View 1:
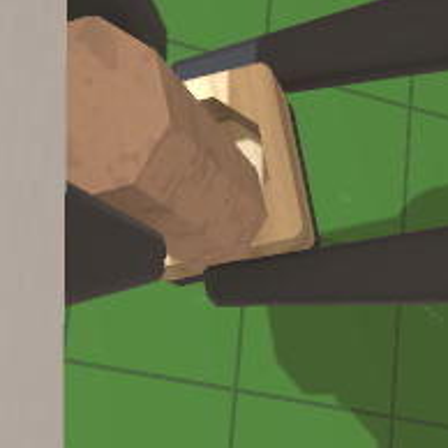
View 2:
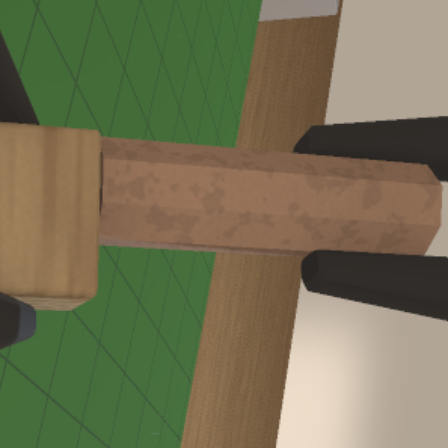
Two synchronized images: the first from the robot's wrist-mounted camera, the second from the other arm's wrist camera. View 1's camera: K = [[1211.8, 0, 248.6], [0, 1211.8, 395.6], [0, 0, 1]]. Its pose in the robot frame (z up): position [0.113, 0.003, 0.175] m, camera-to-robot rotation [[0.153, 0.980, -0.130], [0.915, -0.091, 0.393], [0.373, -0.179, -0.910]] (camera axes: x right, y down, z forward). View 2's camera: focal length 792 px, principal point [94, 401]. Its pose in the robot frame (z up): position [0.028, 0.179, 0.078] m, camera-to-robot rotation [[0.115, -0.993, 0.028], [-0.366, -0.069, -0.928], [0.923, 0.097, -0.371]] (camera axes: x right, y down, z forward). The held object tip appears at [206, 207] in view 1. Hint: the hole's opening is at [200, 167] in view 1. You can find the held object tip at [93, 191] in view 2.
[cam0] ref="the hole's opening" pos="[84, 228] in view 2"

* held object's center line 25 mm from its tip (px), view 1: [163, 173]
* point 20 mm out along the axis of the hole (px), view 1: [165, 136]
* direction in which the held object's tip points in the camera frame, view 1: [0.17, 0.00, 0.99]
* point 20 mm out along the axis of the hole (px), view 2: [204, 235]
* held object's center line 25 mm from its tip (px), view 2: [241, 202]
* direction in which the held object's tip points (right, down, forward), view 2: [-0.98, -0.02, -0.19]
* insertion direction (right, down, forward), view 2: [-0.98, -0.02, -0.19]
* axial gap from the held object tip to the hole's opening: 1 mm
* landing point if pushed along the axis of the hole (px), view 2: [85, 191]
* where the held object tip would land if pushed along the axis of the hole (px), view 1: [208, 208]
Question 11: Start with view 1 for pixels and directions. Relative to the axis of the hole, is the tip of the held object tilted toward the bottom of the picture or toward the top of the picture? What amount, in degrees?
0.2° down
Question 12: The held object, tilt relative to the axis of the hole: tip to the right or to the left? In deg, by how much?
0.0°
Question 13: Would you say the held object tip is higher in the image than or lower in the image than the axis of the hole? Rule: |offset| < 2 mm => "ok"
lower
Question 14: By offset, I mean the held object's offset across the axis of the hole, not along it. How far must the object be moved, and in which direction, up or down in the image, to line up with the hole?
6 mm up
